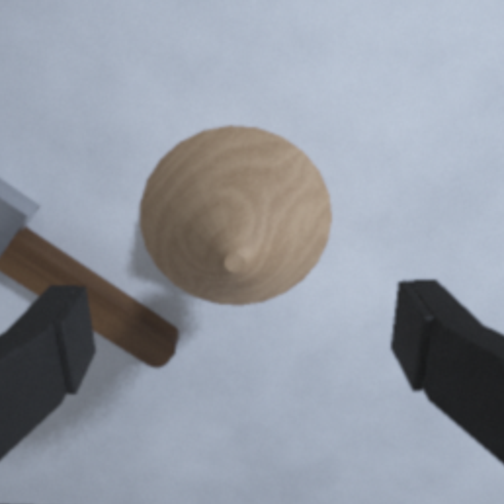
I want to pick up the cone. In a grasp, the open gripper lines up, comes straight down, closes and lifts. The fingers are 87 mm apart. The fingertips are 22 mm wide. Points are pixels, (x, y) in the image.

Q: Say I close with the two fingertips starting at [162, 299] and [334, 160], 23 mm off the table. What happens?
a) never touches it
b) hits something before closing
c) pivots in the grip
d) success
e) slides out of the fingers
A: e
